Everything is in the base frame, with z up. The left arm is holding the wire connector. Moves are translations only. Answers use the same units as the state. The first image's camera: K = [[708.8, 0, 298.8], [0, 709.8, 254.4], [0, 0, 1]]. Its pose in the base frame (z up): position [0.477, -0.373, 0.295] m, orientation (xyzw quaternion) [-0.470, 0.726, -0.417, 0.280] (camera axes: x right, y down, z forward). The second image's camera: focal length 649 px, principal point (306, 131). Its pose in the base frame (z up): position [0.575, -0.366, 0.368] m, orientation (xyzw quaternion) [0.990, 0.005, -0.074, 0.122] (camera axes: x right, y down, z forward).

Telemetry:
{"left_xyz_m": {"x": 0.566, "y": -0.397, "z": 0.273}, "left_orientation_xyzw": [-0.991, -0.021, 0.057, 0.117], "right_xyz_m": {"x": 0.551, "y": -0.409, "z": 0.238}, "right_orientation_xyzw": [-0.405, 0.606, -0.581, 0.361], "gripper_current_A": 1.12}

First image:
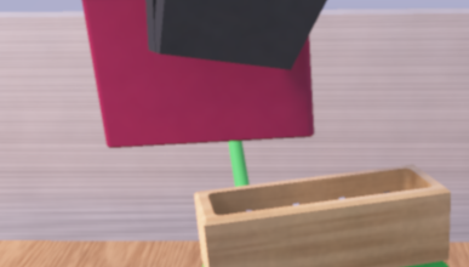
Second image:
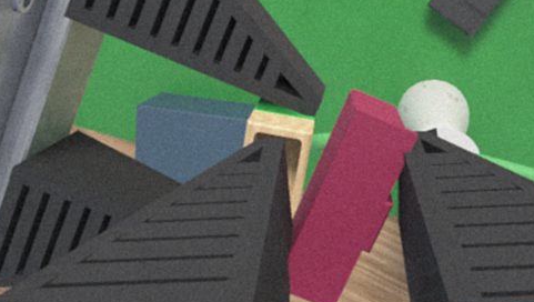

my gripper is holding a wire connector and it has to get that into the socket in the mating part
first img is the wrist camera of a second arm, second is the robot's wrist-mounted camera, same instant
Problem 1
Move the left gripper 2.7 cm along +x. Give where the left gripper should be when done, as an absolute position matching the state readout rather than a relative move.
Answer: {"x": 0.593, "y": -0.397, "z": 0.273}
